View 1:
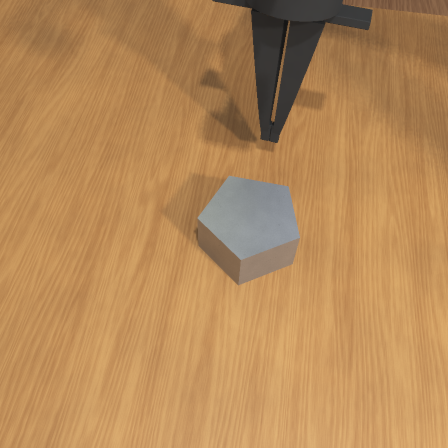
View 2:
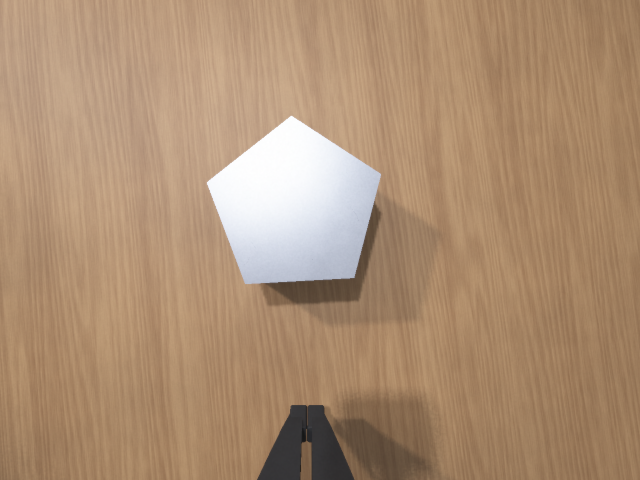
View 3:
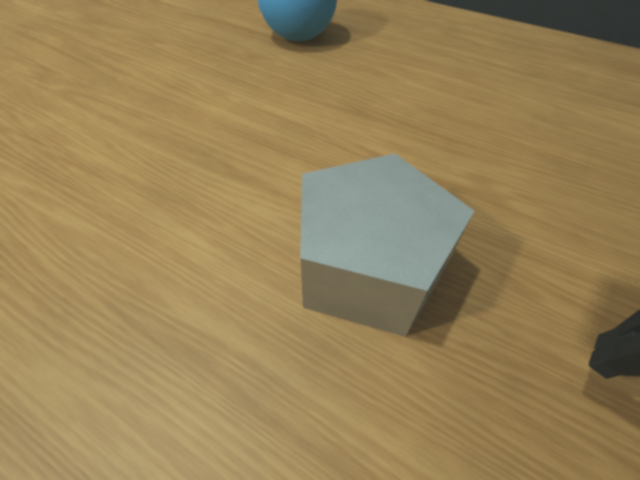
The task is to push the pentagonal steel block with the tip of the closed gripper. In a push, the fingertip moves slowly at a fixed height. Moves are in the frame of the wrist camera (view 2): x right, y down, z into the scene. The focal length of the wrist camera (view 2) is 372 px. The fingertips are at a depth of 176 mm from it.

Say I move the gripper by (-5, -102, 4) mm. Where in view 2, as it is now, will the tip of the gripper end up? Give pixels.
(298, 197)

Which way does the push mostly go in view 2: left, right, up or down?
up

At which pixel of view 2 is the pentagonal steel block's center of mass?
(297, 211)

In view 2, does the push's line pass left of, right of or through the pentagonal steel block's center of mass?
Through it

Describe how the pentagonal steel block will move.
It slides along with almost no turn.

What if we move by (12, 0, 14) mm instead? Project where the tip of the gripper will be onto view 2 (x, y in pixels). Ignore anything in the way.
(331, 398)
